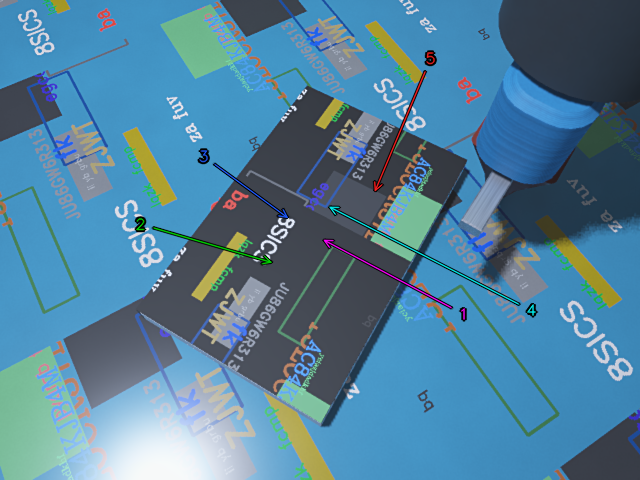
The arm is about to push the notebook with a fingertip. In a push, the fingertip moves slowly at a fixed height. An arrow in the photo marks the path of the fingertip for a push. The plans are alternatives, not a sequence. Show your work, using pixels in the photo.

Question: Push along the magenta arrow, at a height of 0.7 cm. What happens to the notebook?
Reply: Center of mass: (312, 235)
Path: (451, 307) to (324, 240)
The line of the push goes through the center of mass.
That leaves almost no lever to turn it.
Answer: It slides along with almost no turn.

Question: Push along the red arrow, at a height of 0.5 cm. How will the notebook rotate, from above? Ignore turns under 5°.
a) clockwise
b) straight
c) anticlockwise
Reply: Center of mass: (312, 235)
Path: (425, 71) to (375, 190)
Looking along the push, its line passes 1.9 cm left of the center of mass.
Pushing on the left turns it clockwise.
Answer: a
